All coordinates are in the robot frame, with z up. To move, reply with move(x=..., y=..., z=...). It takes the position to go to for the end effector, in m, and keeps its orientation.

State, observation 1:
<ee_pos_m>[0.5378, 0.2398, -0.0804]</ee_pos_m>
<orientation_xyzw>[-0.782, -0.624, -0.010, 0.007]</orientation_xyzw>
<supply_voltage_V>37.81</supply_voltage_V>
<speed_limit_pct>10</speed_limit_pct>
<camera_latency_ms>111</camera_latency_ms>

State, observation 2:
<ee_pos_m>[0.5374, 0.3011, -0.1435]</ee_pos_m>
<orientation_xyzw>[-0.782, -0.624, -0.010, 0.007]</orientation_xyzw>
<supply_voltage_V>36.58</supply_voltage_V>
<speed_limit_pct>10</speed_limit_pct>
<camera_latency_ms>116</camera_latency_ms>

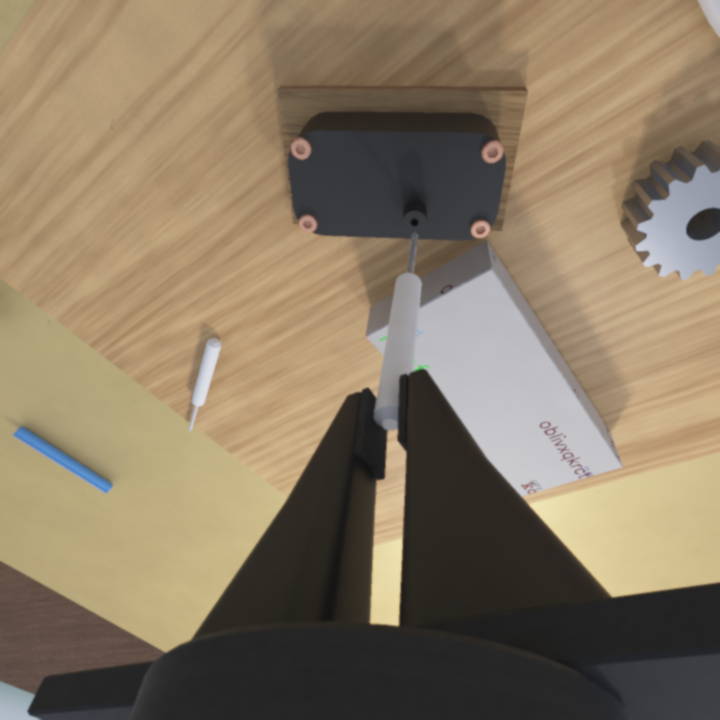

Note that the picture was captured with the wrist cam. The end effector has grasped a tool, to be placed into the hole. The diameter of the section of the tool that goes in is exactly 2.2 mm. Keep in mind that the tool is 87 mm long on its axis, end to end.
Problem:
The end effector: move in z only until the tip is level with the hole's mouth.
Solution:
move(x=0.5374, y=0.3011, z=-0.1488)
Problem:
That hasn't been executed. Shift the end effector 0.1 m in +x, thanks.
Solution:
move(x=0.6374, y=0.3011, z=-0.1435)
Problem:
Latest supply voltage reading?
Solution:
36.58 V
